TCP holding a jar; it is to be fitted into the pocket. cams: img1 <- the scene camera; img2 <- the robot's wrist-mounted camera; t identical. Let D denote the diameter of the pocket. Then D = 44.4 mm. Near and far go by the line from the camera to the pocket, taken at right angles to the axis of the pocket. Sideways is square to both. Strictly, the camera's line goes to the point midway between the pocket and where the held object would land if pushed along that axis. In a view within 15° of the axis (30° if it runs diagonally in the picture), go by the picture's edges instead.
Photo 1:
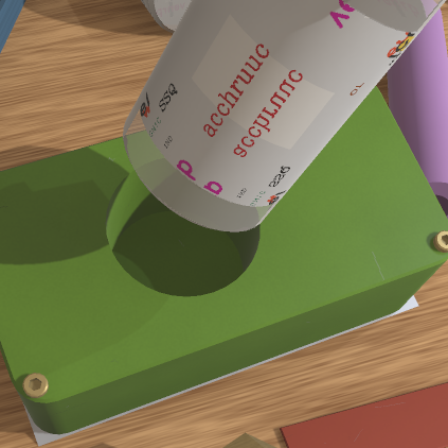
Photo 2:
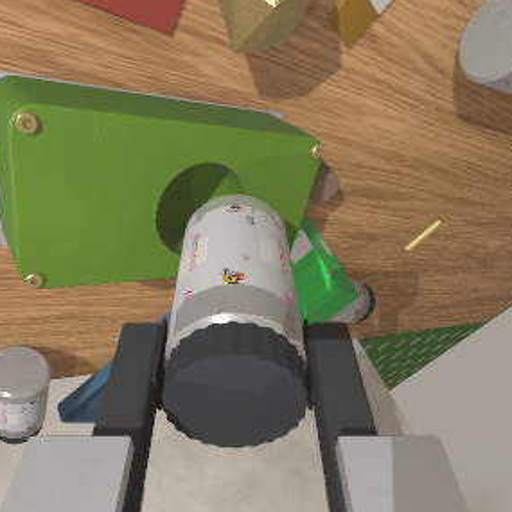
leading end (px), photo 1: x=195, y=171
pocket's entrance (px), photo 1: x=183, y=224
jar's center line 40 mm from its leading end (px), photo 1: x=288, y=35
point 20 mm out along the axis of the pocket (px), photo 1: x=189, y=187
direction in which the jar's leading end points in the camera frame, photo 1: [-0.50, 0.50, 0.71]
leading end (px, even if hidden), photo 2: x=235, y=240
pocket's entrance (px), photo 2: x=202, y=213
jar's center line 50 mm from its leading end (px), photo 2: x=235, y=321
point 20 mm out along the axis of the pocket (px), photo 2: x=224, y=233
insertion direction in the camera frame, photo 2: [-0.49, -0.61, 0.62]
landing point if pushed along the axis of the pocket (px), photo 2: x=203, y=209
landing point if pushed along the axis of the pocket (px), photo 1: x=186, y=229
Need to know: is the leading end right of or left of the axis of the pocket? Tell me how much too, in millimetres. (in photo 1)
right, 0.8 mm
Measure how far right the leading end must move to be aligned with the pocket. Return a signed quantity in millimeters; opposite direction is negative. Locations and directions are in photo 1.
-0.8
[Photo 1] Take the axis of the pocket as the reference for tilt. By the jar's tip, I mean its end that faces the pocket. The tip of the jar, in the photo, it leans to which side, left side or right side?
left
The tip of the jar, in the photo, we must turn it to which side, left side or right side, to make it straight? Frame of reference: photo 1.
right
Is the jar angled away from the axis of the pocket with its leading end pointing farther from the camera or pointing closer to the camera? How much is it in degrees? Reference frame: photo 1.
closer, 21.1°
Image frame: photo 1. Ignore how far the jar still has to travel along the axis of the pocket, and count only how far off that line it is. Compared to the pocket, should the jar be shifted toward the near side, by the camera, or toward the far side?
Toward the far side, 1.3 mm.
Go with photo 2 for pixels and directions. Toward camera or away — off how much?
1.0 mm toward the camera.
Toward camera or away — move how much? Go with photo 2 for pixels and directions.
1.0 mm away from the camera.
